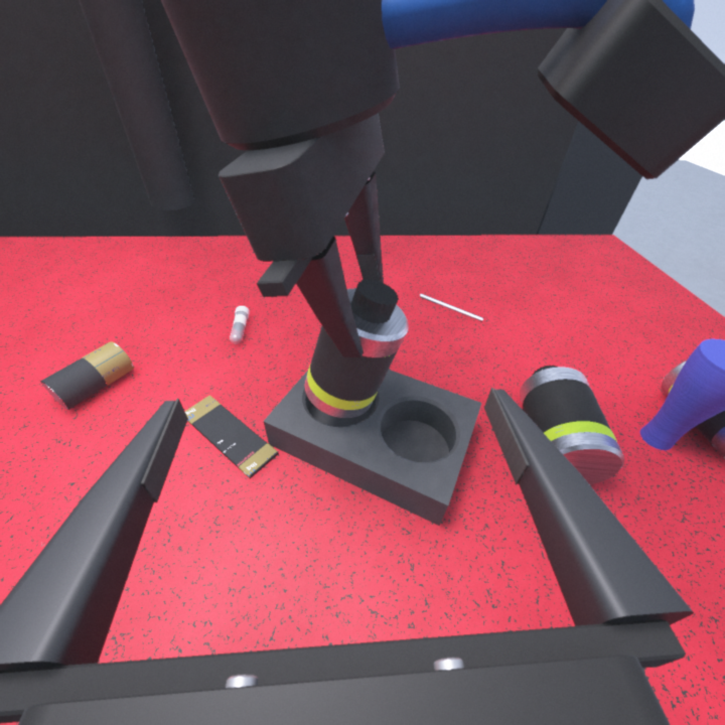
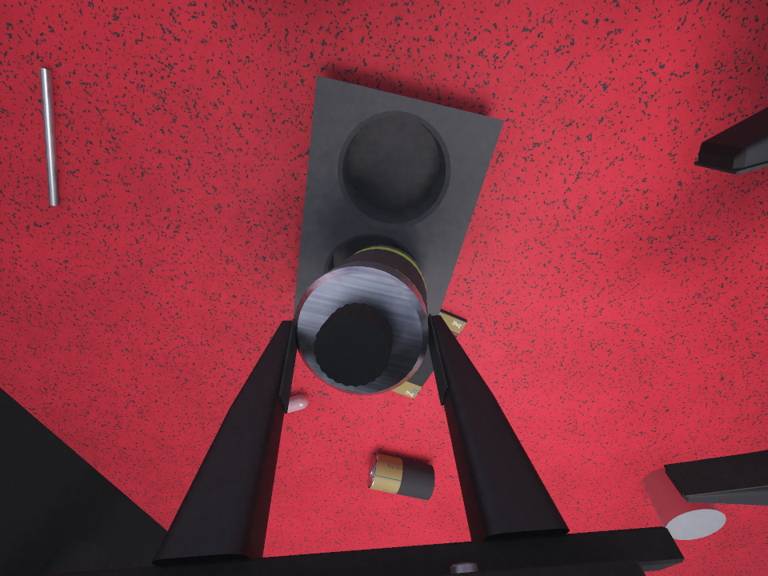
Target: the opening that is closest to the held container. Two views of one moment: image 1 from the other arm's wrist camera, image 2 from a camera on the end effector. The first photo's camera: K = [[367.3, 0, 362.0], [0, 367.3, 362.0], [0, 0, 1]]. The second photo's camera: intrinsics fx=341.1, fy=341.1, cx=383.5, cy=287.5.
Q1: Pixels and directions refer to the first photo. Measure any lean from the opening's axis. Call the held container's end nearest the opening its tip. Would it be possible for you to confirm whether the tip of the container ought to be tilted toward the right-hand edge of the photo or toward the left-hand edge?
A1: It ought to be tilted toward the right-hand edge.
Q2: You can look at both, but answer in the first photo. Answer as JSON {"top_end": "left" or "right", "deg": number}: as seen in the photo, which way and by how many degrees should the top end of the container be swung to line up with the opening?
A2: {"top_end": "left", "deg": 16}
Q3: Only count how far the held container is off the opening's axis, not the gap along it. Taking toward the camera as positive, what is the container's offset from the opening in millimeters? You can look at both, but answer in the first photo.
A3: 5.5 mm
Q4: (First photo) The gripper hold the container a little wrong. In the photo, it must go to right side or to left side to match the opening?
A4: Right side
